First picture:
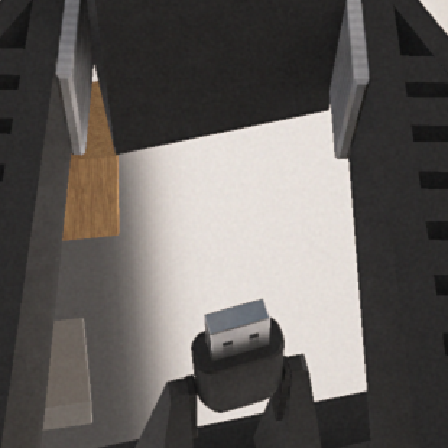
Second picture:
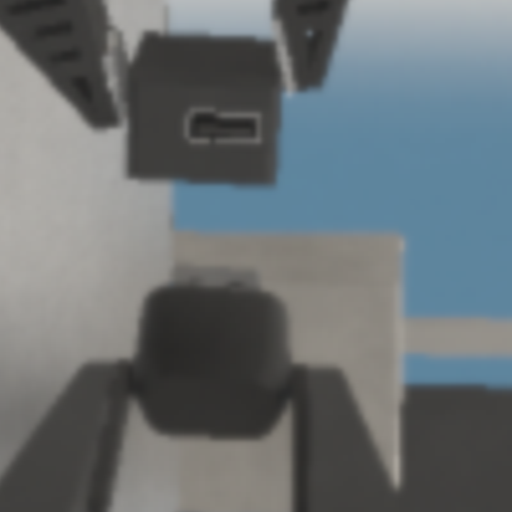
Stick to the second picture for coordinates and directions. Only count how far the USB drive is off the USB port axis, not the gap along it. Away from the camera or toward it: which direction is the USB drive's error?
Toward the camera.

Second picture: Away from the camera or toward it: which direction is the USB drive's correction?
Away from the camera.

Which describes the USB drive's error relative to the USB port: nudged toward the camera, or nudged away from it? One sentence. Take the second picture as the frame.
It's nudged toward the camera.

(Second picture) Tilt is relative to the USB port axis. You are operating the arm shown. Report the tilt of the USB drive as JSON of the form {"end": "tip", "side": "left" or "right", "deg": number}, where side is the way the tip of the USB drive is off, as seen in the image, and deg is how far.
{"end": "tip", "side": "left", "deg": 2}

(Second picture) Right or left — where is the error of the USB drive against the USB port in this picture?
Right

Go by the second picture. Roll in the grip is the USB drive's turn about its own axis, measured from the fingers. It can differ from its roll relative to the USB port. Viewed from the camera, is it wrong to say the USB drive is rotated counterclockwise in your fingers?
Yes

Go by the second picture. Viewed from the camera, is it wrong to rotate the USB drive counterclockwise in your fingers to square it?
No

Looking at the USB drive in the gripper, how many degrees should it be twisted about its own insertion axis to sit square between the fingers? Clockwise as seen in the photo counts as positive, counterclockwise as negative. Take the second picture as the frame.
-4°
